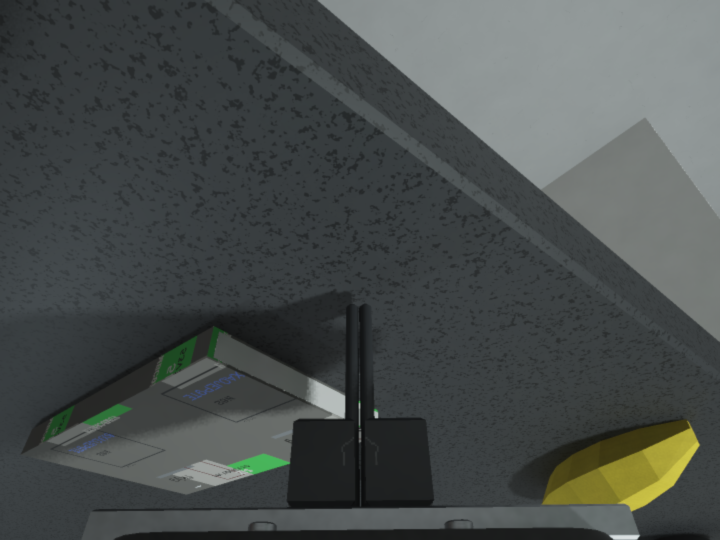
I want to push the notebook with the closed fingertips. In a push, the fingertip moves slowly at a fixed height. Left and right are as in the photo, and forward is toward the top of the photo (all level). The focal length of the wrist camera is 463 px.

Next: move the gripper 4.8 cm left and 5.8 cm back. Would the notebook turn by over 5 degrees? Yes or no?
No

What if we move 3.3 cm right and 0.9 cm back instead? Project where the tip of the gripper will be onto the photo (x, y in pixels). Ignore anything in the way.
[474, 331]

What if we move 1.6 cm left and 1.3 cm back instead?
[305, 340]
